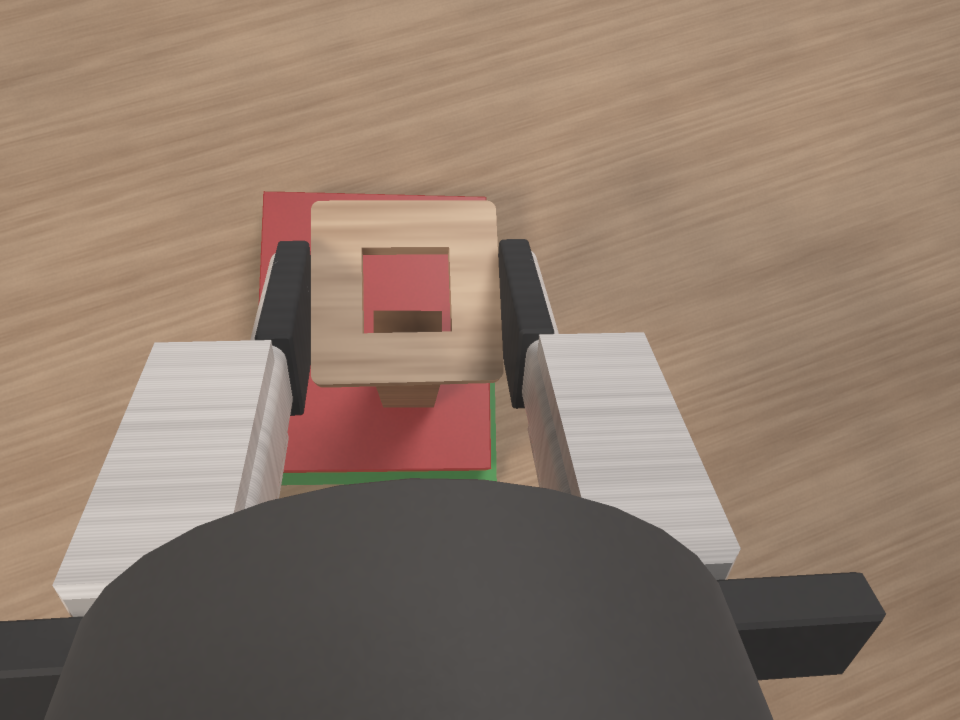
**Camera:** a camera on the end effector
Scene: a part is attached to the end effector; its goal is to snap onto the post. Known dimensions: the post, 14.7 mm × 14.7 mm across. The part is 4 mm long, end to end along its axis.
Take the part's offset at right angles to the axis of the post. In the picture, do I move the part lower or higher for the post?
Move it lower in the picture.
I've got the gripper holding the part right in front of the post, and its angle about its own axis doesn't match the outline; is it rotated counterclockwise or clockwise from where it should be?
It's rotated 1.6° counterclockwise from where it should be.
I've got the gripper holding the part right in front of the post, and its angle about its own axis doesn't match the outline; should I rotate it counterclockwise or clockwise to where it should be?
Rotate it 1.6° clockwise.
